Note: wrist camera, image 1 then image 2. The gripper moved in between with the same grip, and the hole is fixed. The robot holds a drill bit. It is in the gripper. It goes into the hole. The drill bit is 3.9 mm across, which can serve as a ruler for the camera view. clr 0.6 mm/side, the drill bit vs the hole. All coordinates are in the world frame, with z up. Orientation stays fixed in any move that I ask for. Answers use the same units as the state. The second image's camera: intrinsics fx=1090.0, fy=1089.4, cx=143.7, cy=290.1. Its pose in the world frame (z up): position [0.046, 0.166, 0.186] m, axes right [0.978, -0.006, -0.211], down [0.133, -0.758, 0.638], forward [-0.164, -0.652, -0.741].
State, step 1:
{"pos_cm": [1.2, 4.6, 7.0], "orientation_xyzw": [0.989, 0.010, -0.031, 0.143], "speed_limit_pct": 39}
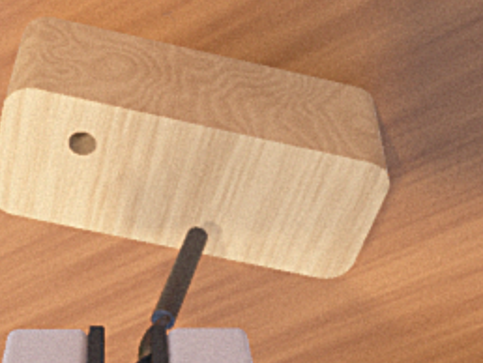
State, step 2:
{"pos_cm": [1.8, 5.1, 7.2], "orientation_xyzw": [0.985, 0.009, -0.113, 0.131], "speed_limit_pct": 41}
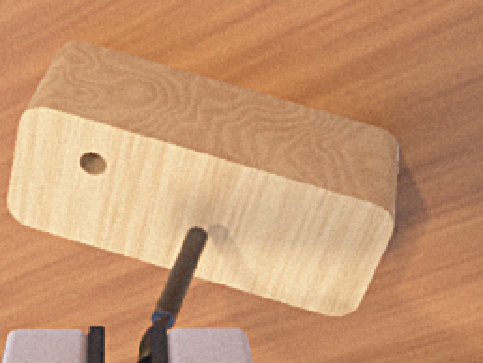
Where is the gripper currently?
[1.8, 5.1, 7.2]
